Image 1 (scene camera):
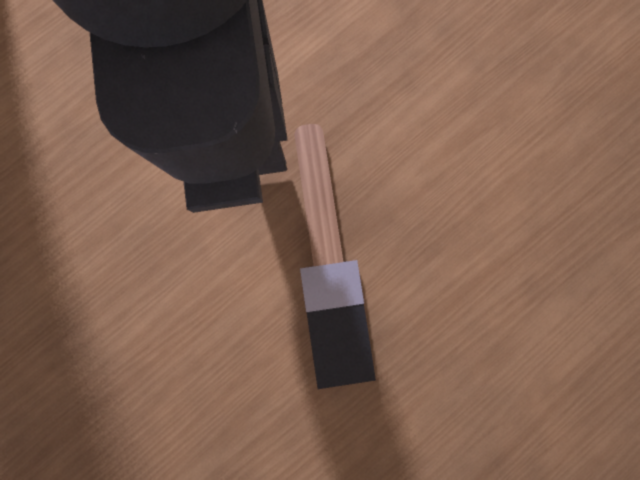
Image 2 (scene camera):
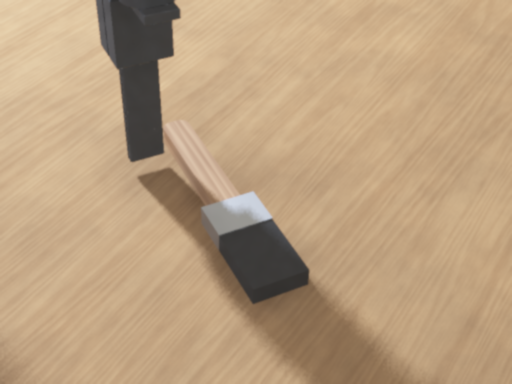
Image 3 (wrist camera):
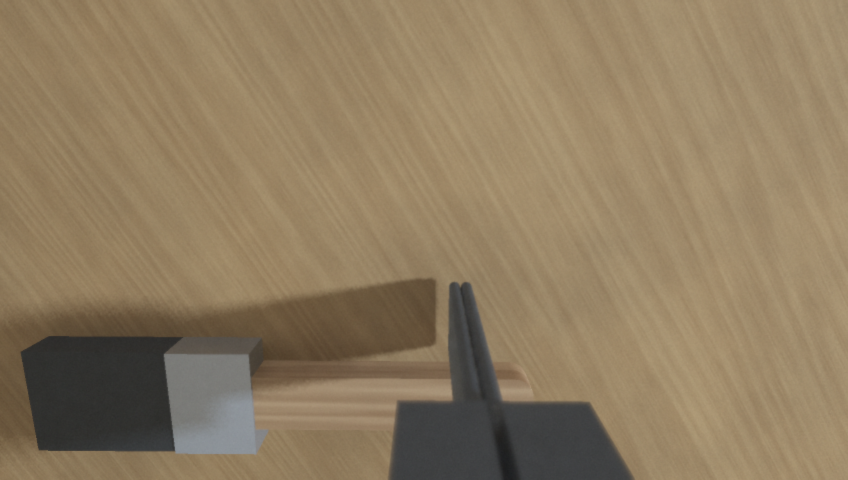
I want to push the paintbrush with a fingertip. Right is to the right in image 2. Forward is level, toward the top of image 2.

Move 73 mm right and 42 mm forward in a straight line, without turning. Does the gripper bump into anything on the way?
Yes.
